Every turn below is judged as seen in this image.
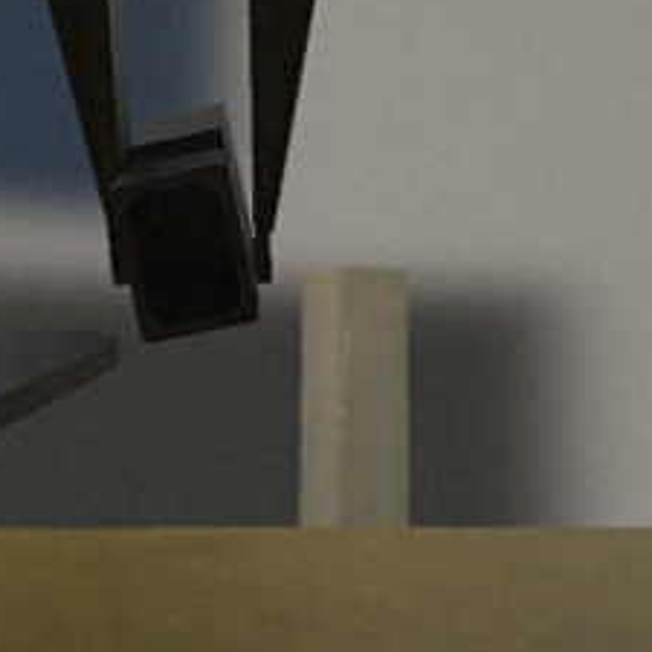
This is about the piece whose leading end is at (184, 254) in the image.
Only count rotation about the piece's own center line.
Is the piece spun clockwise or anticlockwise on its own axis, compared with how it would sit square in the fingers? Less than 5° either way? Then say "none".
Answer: anticlockwise
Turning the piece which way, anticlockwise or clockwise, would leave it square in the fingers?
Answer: clockwise
